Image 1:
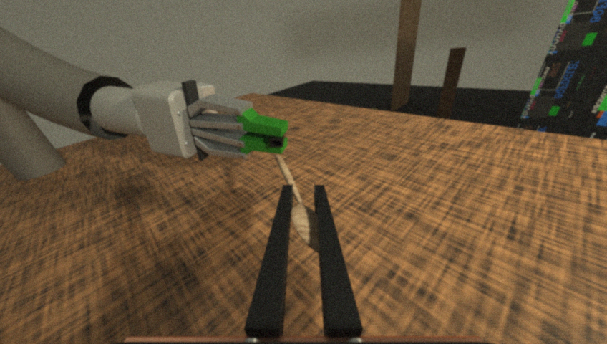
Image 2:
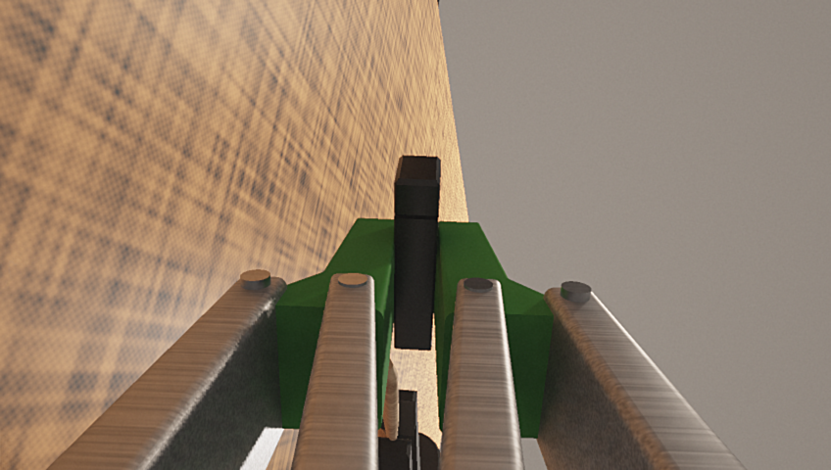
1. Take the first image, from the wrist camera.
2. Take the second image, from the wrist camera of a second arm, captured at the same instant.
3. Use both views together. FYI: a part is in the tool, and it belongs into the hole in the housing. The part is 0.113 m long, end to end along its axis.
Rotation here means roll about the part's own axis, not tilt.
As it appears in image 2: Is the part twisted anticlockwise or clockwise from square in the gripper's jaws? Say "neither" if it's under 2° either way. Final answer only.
Anticlockwise
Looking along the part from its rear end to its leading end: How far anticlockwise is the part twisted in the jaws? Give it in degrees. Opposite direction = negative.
-32
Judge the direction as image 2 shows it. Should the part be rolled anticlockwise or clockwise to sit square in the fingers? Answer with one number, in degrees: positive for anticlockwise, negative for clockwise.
-32
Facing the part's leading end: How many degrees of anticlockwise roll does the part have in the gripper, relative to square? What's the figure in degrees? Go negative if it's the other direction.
+32
